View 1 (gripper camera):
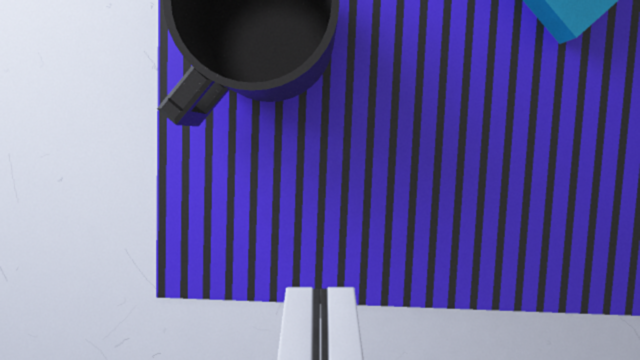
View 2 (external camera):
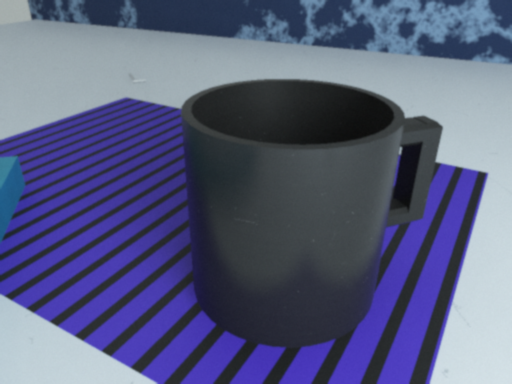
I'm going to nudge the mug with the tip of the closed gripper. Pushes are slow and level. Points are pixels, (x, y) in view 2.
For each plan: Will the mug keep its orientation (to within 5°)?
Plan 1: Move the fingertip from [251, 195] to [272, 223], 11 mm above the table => Yes
